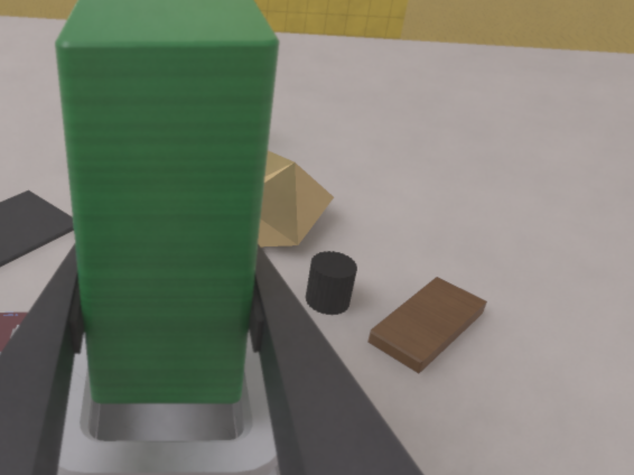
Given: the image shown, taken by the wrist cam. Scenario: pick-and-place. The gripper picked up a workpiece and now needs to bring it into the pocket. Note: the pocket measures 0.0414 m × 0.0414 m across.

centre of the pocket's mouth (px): (165, 373)
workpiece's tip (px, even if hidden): (165, 349)
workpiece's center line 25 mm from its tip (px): (165, 277)
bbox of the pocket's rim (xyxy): [85, 322, 247, 436]
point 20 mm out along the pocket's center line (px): (164, 321)
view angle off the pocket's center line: 42°
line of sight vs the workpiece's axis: 45°
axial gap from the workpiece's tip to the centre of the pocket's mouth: 11.1 mm
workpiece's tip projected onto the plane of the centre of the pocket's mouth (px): (165, 378)
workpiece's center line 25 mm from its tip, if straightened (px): (164, 278)
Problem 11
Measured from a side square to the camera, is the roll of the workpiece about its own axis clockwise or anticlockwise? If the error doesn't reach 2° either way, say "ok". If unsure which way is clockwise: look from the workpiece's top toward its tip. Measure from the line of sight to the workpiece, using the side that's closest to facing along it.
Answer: ok
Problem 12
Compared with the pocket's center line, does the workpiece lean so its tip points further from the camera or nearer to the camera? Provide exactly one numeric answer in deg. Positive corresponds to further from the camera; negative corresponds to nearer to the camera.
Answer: 0
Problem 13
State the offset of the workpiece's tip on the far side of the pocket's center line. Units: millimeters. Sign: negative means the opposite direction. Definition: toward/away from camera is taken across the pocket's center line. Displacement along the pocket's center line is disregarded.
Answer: -1.5
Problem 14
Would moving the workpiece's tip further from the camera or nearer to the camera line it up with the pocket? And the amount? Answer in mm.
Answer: 1.5 mm further
